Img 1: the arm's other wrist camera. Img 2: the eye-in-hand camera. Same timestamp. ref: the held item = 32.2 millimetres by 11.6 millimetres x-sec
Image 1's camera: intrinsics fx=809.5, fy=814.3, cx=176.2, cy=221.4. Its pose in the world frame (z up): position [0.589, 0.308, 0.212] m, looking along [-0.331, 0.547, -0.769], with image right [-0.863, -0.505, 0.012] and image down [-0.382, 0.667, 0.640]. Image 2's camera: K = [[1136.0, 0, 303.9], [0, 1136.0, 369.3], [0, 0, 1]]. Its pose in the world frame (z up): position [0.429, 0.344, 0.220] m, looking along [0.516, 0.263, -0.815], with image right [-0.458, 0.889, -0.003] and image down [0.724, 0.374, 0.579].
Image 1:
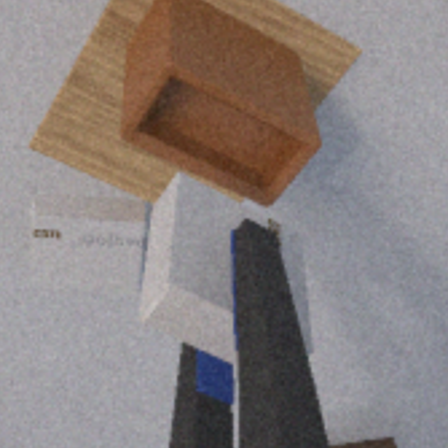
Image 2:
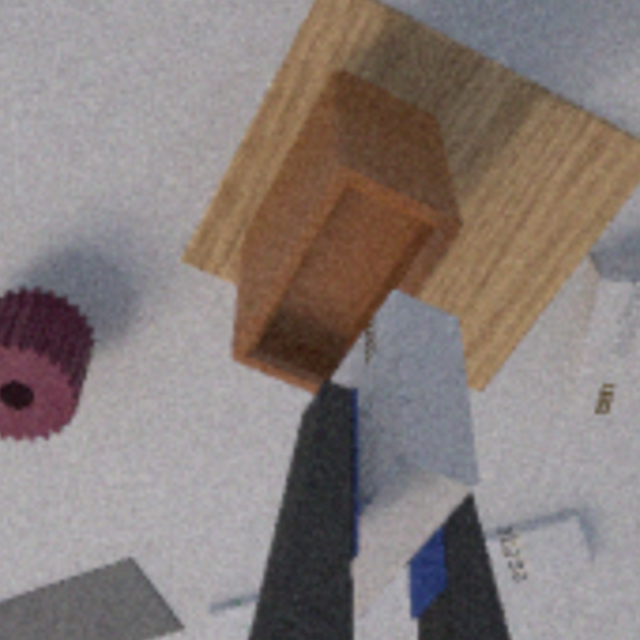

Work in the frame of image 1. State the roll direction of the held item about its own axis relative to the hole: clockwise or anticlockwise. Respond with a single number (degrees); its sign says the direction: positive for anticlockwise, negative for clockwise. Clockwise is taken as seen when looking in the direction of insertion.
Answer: 0.0
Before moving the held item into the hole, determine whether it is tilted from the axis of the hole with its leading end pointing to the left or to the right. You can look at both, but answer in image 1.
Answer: right
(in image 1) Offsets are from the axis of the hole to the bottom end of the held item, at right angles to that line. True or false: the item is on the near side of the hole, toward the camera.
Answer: False
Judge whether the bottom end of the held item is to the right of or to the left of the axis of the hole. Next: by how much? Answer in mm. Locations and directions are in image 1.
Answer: left, 0.5 mm
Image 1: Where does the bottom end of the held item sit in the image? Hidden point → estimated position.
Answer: (227, 219)
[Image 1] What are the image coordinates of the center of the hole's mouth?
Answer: (221, 140)
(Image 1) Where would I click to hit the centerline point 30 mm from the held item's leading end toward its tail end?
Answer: (226, 313)
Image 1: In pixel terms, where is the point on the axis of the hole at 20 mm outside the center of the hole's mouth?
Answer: (226, 190)
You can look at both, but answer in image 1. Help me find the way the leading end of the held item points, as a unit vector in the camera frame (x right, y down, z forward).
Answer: [0.05, -0.61, 0.79]
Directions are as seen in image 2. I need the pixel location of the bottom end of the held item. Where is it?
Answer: (374, 371)
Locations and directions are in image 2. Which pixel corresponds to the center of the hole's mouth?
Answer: (342, 294)
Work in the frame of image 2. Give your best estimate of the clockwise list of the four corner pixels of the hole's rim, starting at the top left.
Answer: (351, 190), (437, 230), (334, 386), (254, 352)
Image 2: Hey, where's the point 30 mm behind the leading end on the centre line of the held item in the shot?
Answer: (378, 506)
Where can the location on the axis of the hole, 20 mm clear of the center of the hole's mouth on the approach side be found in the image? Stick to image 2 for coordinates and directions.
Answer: (345, 357)
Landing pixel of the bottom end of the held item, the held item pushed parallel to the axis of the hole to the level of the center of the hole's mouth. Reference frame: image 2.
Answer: (368, 292)
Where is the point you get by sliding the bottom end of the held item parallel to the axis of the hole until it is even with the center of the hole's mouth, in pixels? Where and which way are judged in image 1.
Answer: (221, 156)
